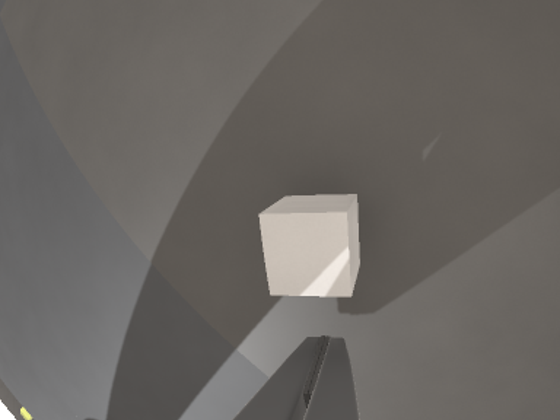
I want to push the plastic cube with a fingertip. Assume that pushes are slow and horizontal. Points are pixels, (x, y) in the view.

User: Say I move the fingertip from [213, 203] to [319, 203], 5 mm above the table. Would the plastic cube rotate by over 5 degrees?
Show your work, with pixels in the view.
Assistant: In the view, it goes mostly right.
The center of mass is at [315, 242]. Projected to the push's height, it's at [320, 234].
The push's line passes above the center of mass.
Pushing right, above the center of mass, turns it clockwise.
Answer: Yes.
